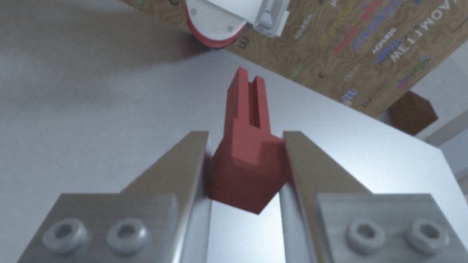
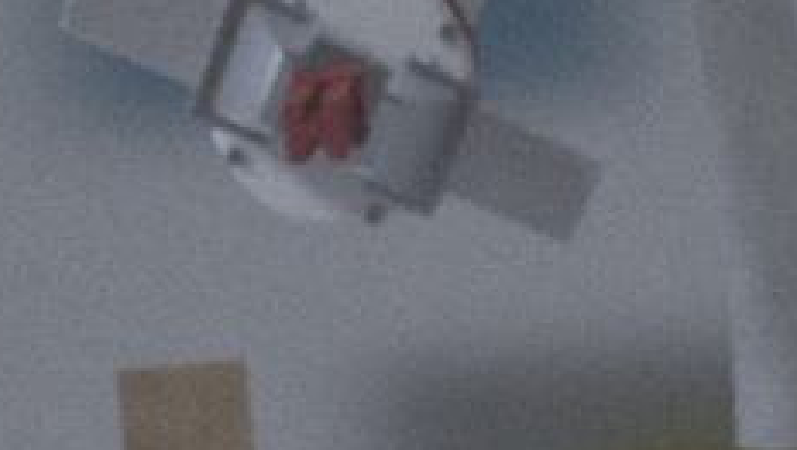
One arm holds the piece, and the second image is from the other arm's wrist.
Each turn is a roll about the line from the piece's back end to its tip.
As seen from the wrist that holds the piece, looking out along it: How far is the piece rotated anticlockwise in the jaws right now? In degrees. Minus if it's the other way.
-27.0
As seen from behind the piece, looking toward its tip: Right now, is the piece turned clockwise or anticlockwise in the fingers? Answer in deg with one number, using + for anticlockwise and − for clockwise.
-27.0
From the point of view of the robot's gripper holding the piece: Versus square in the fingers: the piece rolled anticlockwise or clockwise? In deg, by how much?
27.0° clockwise
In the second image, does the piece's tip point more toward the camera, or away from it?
toward
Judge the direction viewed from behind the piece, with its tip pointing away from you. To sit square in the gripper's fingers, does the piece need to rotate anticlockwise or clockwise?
anticlockwise
